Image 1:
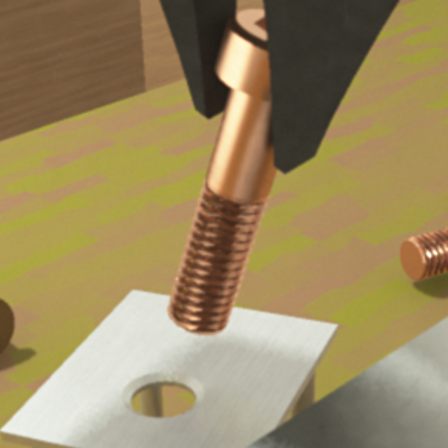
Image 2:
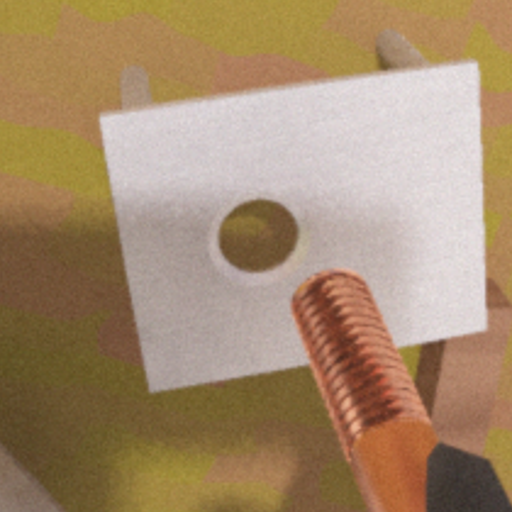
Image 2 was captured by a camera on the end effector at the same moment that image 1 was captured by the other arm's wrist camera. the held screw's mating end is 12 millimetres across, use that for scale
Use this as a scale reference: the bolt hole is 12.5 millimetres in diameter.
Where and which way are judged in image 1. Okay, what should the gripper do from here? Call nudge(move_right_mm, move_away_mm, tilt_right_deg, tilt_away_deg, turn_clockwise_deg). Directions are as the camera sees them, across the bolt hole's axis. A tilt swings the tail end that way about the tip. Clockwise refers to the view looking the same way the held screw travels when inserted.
nudge(-7.2, -5.0, -16, 4, 0)
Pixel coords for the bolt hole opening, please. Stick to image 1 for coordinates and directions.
x=162, y=394
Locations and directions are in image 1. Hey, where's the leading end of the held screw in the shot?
x=196, y=318
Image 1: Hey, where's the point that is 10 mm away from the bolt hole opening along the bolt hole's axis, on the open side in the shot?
x=160, y=349
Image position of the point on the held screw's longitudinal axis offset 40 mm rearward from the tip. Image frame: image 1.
x=255, y=126
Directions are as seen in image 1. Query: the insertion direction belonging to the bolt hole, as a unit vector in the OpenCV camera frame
[0.03, 0.86, 0.51]
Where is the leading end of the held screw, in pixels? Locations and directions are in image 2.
x=328, y=296
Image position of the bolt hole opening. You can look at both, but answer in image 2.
x=259, y=239
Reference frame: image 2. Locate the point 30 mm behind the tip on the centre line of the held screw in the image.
x=395, y=457
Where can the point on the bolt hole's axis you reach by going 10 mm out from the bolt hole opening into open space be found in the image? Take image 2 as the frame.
x=270, y=269
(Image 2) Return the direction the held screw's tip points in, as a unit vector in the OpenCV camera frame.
[-0.34, -0.61, 0.72]
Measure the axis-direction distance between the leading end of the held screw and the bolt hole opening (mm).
13 mm
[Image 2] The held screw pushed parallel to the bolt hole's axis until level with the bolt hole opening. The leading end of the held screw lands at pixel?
x=311, y=256
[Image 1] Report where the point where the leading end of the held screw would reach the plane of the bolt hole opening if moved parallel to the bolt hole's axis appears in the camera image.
x=199, y=377
